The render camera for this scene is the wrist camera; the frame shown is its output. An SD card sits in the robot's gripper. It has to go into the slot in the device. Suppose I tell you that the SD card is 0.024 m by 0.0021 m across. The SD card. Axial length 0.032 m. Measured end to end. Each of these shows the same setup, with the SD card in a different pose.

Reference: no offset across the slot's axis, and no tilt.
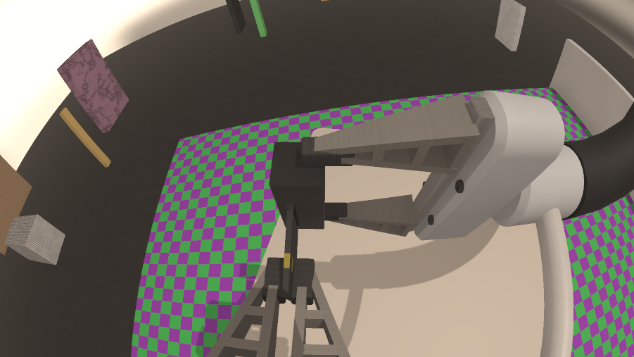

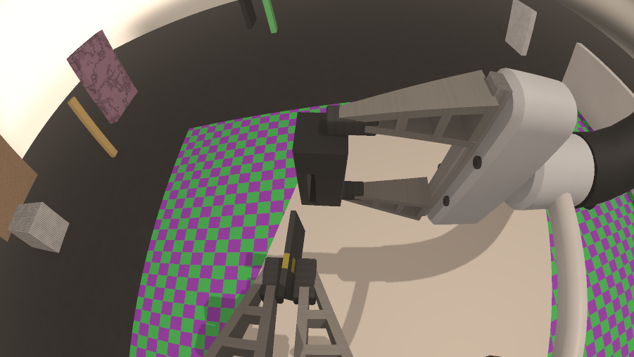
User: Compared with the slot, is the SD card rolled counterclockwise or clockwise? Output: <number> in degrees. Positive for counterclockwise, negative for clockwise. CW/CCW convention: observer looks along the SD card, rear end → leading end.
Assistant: 5

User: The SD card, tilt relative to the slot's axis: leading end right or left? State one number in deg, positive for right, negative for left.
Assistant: 3

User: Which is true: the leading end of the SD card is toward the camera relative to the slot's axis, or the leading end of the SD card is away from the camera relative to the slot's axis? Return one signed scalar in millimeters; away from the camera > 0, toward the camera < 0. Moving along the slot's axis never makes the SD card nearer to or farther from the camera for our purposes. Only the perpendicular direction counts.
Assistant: 5

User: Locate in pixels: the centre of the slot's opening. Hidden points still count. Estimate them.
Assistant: [311, 189]

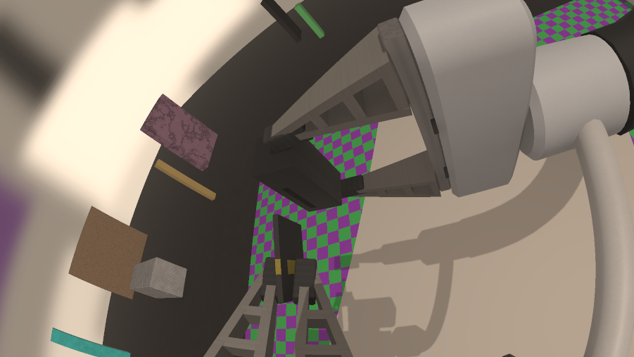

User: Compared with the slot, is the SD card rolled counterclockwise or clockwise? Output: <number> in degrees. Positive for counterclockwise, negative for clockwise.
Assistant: -11

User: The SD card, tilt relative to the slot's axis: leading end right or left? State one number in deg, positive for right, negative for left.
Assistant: -5

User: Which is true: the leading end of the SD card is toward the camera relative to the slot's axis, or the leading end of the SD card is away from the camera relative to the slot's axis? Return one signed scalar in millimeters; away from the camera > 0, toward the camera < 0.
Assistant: -7

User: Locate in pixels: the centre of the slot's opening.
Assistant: [300, 198]

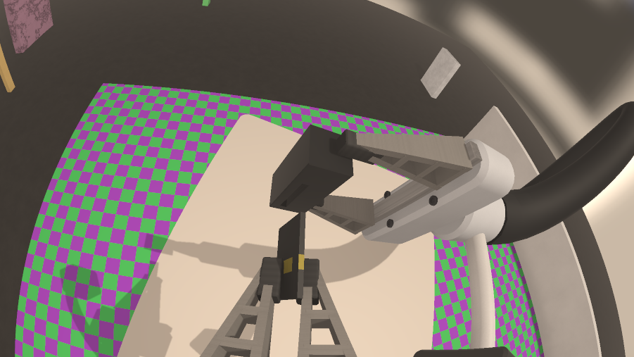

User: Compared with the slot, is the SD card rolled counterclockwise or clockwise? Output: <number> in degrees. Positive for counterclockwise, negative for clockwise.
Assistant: 0

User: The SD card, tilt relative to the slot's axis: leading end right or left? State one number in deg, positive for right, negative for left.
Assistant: 0

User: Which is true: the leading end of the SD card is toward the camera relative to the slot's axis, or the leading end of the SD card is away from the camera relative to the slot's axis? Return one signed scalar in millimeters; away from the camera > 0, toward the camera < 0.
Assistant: 0

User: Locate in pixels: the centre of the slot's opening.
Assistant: [293, 196]

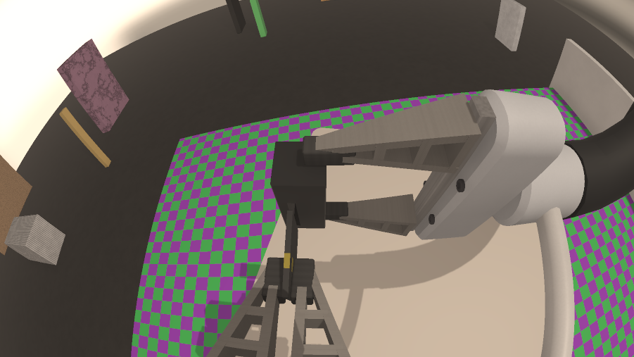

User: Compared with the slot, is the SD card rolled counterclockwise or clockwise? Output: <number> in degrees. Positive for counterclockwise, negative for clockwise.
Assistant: 0

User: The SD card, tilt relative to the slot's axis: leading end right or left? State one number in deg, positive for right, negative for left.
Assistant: 0

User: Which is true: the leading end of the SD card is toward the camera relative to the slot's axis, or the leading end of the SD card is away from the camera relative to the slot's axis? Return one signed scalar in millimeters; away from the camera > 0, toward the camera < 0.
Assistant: 0

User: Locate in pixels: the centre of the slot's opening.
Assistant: [294, 215]

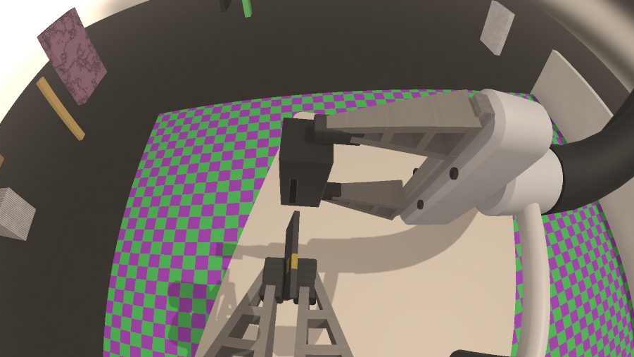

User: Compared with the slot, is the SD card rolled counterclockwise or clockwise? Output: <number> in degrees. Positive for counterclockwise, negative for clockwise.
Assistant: -7

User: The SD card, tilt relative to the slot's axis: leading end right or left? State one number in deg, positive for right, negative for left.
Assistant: 0

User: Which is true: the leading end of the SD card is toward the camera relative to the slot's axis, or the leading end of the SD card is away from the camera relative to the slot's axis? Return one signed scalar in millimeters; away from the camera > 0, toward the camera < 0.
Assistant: 2

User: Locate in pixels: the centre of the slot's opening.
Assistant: [293, 192]
